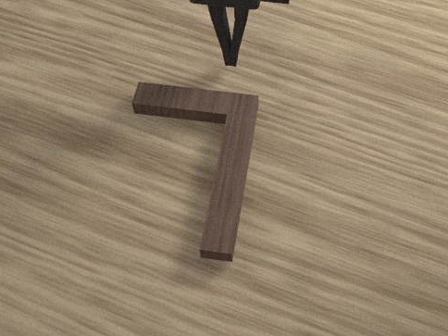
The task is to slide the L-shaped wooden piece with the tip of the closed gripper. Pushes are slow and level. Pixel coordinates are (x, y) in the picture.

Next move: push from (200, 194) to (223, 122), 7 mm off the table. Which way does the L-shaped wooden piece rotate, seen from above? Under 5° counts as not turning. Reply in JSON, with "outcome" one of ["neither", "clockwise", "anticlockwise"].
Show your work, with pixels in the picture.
In the picture, it goes mostly up.
The center of mass is at (213, 145).
The push's line passes through the center of mass.
Pushing up, through the center of mass, slides it with almost no turn.
Answer: {"outcome": "neither"}
